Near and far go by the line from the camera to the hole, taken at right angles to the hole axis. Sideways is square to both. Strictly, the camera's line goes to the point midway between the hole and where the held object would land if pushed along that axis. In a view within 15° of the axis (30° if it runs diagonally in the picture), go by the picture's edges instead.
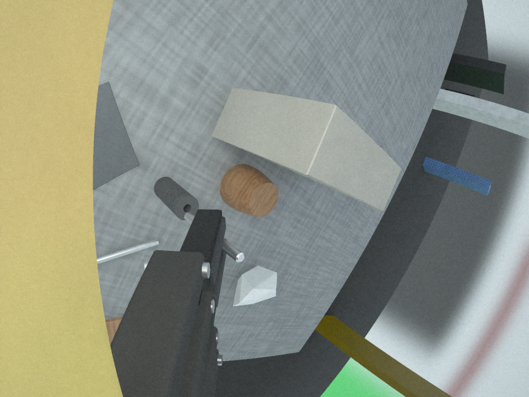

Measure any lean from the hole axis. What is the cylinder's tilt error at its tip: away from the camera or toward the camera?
The tip is off by 3° away from the camera.

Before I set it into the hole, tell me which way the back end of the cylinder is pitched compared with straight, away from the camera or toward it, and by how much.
Toward the camera by 3°

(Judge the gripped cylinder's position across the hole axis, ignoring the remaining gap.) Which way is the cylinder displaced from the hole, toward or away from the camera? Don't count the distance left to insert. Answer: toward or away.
toward

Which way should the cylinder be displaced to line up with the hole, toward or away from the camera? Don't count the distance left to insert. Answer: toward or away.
away

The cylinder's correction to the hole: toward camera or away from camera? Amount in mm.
Away from camera, 2.2 mm.

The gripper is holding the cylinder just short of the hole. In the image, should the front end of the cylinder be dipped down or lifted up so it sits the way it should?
up

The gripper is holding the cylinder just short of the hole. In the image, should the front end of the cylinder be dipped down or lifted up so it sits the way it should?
up

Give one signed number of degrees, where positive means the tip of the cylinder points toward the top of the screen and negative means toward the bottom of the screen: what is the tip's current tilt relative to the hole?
-2

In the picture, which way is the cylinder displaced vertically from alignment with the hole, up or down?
Down
